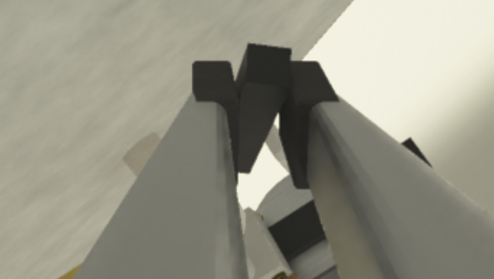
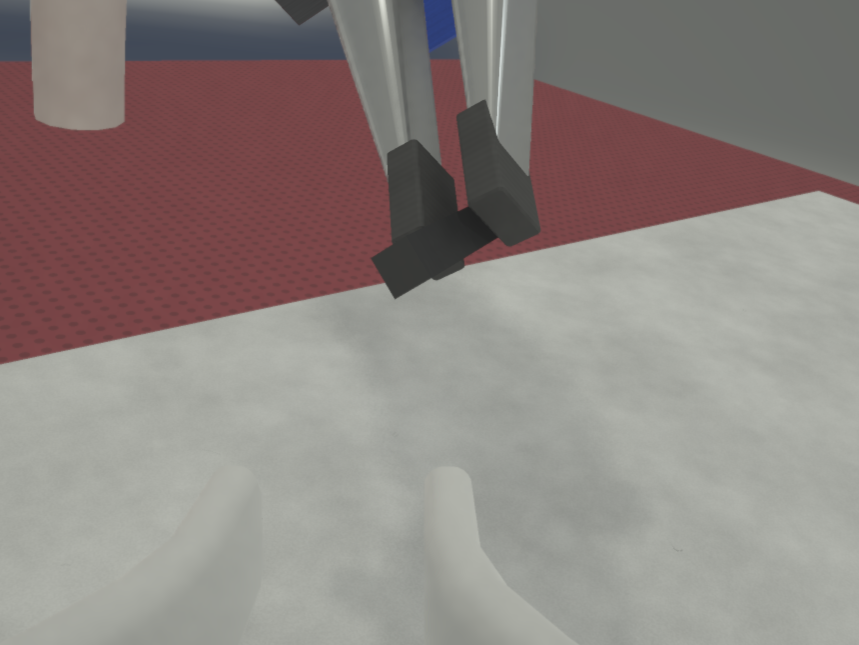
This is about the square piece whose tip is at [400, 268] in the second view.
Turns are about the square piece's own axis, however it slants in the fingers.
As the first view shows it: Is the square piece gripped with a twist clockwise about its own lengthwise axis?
yes

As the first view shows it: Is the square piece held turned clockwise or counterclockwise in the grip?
clockwise

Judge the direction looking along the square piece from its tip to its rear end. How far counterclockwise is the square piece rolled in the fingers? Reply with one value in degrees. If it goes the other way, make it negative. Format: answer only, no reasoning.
5

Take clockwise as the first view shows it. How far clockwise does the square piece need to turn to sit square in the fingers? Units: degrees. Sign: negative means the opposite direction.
-5
